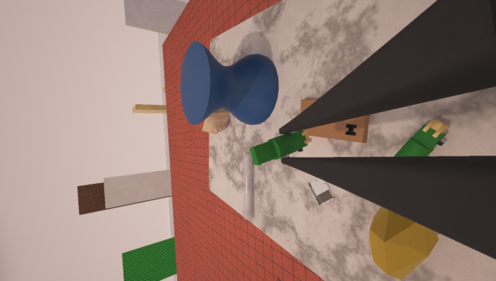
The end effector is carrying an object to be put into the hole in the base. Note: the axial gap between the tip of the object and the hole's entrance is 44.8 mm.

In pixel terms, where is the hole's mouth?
(350, 129)
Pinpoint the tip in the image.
(307, 136)
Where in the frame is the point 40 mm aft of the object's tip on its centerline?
(263, 153)
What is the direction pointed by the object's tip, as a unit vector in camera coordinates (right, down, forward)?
[0.82, -0.27, 0.51]
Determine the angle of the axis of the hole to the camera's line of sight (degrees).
29°
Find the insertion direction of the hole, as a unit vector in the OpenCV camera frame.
[0.82, -0.06, 0.57]
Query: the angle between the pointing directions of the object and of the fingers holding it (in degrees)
74°
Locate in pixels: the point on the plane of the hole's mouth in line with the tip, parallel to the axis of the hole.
(342, 134)
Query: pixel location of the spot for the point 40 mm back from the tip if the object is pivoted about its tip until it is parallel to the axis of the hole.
(263, 139)
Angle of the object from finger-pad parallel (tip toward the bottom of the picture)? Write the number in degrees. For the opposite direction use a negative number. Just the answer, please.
-14
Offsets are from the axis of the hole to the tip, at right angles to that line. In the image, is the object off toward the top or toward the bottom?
Bottom
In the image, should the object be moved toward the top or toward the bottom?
Top
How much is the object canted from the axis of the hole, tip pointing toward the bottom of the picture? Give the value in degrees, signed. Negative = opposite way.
-12
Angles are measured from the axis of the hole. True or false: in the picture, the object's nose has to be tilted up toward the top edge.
False
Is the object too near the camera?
No
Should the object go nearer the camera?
Yes
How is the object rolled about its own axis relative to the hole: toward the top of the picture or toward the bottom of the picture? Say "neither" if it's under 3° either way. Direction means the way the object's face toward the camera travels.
Up
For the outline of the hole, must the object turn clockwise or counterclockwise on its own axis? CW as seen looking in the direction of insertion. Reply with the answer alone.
Clockwise
